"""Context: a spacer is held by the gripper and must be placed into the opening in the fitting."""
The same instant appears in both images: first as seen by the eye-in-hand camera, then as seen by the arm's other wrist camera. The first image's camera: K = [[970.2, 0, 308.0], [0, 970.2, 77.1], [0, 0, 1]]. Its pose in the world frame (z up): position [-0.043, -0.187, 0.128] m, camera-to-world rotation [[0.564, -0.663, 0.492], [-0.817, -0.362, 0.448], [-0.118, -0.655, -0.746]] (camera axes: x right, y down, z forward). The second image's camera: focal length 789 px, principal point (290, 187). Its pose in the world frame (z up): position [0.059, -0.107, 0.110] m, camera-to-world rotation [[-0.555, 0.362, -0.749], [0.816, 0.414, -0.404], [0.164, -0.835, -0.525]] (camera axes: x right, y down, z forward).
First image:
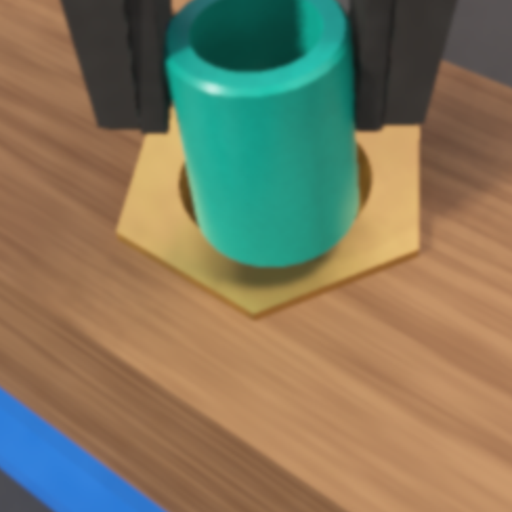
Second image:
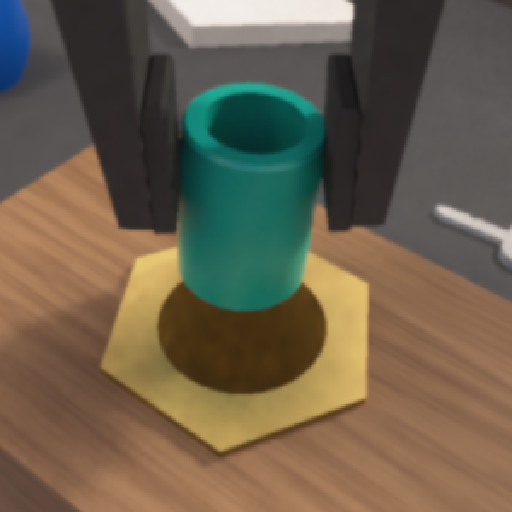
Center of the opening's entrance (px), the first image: (275, 176)
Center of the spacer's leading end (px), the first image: (277, 201)
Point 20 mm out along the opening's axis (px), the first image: (266, 23)
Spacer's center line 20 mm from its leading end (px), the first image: (257, 39)
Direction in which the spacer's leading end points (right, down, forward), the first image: [0.06, 0.76, 0.65]
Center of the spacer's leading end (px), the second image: (241, 261)
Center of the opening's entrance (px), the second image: (242, 322)
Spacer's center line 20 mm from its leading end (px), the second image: (255, 130)
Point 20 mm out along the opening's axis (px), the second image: (248, 196)
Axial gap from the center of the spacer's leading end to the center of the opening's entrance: 3.5 mm
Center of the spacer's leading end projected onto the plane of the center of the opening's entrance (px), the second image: (241, 281)
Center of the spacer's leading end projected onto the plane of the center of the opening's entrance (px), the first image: (278, 225)

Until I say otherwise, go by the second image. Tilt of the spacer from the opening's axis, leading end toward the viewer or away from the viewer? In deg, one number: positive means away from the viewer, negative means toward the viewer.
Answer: 0

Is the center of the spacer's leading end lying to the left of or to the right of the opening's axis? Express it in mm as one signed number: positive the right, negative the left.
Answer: -0.4

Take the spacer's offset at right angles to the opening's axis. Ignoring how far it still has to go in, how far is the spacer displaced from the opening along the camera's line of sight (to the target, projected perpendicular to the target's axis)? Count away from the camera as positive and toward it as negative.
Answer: +6.7 mm

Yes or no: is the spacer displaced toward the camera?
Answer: No

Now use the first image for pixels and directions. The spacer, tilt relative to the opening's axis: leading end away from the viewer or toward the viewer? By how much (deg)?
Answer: 0°
